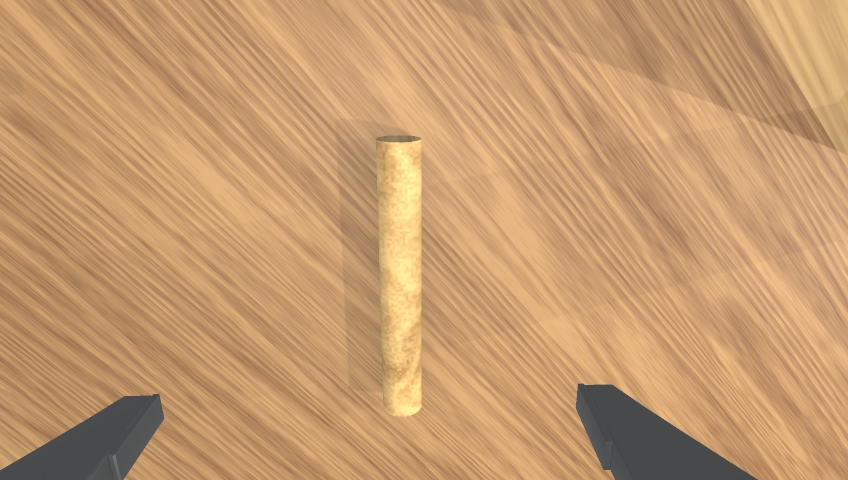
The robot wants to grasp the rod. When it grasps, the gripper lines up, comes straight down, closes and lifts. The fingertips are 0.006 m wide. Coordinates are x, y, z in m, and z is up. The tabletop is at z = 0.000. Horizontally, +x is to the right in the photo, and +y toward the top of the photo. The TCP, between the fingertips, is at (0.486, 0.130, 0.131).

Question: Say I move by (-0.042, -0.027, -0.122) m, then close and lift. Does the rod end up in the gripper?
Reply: No.

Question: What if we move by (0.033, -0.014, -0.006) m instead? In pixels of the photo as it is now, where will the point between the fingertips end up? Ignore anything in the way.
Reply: (524, 434)

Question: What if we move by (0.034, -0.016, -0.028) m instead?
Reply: (513, 387)
